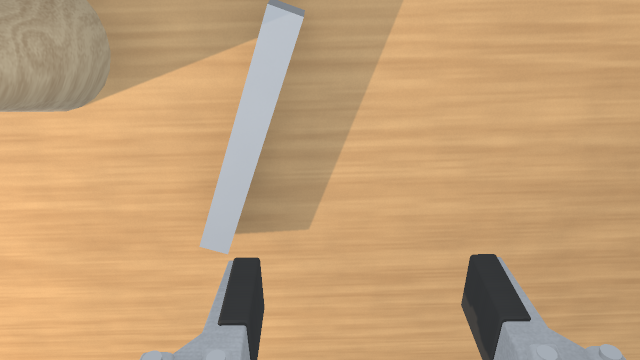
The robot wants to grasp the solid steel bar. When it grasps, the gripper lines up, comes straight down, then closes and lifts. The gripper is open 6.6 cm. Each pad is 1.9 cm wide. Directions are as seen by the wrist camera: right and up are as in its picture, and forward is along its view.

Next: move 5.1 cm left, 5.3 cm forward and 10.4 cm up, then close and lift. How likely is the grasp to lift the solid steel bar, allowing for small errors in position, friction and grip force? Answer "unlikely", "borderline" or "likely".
likely
